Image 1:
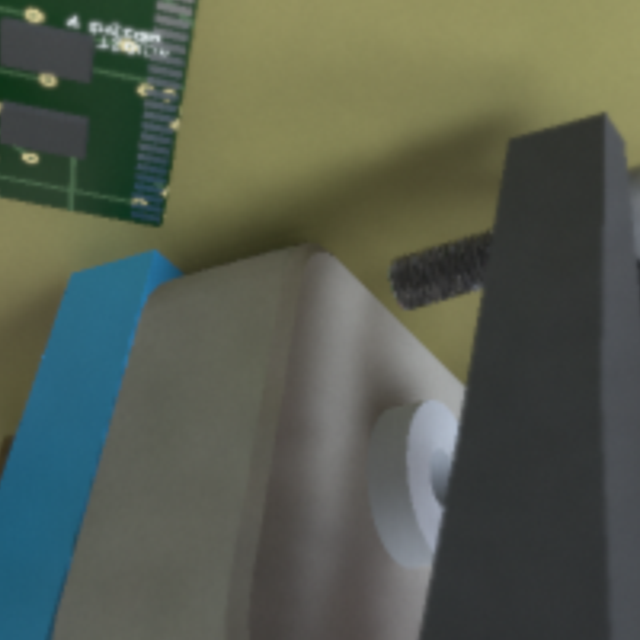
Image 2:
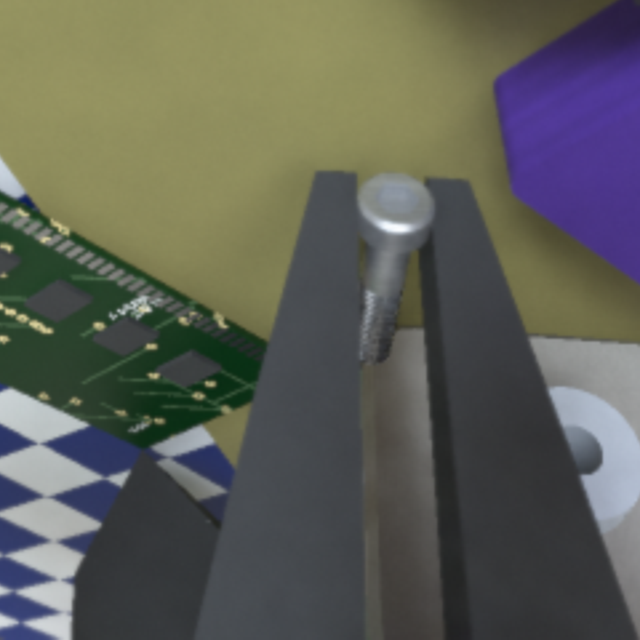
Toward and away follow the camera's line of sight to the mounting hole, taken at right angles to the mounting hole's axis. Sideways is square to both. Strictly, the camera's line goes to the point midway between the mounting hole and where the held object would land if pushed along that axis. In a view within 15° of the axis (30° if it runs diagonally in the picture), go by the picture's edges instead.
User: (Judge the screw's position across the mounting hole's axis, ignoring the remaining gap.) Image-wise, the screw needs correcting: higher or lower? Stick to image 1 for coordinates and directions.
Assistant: Lower

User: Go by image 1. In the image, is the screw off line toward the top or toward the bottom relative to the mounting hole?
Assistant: Toward the top

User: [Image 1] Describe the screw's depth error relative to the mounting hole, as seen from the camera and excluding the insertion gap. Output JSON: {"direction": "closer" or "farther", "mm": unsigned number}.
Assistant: {"direction": "closer", "mm": 21.9}

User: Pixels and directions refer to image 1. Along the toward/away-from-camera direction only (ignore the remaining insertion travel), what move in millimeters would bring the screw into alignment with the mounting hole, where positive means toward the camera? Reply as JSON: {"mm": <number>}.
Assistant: {"mm": -21.9}

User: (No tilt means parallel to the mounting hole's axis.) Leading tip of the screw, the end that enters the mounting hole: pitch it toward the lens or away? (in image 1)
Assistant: Away

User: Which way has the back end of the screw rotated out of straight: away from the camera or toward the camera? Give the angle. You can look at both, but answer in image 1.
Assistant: Away from the camera, 2°

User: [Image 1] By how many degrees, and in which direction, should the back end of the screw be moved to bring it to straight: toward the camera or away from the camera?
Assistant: 2°, toward the camera

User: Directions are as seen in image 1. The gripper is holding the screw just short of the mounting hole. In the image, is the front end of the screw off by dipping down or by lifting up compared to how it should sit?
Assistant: down
